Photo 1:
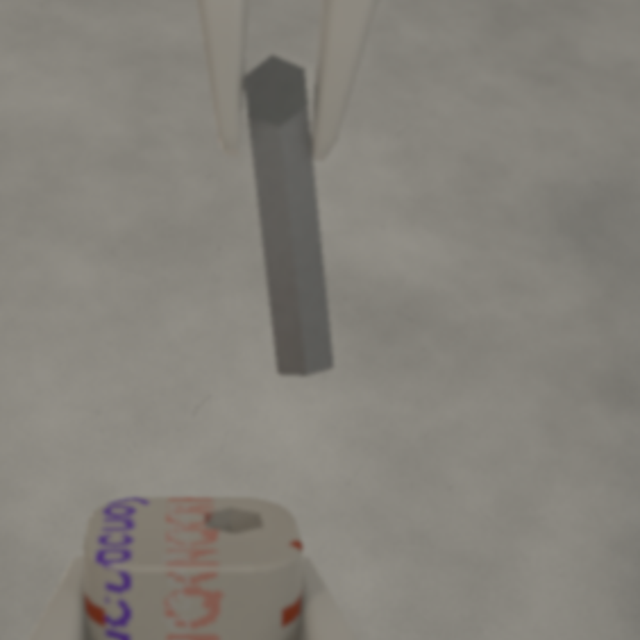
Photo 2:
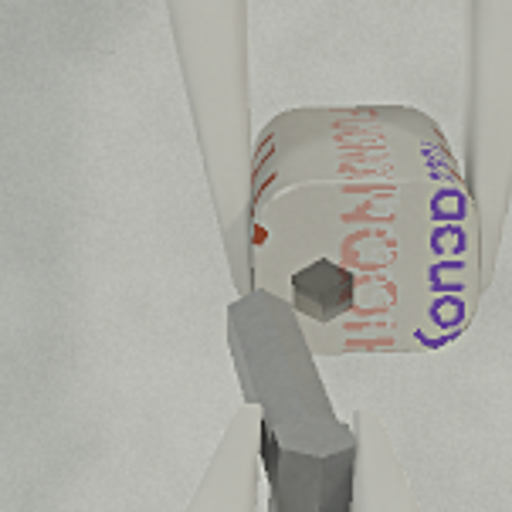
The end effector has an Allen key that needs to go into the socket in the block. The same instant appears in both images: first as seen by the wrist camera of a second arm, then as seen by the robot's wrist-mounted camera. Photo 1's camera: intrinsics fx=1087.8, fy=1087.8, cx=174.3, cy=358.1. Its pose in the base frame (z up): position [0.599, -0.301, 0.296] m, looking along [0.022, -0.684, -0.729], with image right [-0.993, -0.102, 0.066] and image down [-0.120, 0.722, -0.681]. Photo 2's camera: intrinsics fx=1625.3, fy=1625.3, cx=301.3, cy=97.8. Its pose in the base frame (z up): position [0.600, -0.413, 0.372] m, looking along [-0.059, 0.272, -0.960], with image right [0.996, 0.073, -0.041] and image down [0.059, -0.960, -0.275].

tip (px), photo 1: [305, 369]
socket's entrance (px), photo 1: [233, 520]
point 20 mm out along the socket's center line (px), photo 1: [235, 370]
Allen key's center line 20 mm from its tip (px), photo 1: [286, 200]
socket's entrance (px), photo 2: [323, 291]
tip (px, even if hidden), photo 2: [258, 319]
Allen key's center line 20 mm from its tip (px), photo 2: [289, 408]
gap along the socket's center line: 22.0 mm
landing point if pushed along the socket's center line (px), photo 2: [256, 244]
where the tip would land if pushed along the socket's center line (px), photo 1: [299, 540]
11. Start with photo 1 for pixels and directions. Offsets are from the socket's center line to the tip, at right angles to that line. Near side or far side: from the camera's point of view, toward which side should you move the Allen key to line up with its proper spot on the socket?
Far side
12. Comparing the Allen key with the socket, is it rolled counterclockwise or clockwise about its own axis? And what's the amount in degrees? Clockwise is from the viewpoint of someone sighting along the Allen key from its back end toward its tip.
clockwise, 3.6 deg
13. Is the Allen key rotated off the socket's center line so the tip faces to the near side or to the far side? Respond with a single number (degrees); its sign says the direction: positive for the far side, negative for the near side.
-0.7
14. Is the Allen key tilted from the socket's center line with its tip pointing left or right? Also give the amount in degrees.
right, 7.7 deg
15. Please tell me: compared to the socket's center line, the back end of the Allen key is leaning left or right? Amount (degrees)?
left, 7.7 deg
